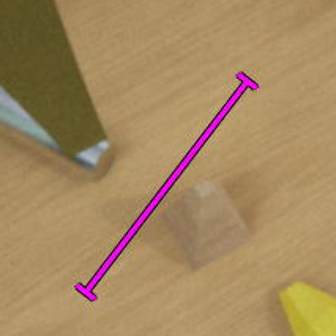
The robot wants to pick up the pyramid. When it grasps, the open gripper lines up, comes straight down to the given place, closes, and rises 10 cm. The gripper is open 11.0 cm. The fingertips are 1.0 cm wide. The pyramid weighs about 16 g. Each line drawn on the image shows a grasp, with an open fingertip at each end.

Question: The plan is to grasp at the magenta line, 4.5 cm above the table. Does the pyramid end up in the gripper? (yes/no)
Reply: no
